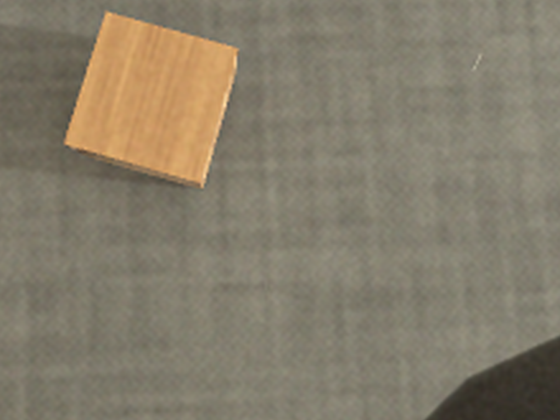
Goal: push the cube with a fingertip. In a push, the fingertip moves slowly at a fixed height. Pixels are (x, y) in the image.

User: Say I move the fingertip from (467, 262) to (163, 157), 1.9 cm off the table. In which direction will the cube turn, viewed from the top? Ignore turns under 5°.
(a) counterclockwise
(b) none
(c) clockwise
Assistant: c
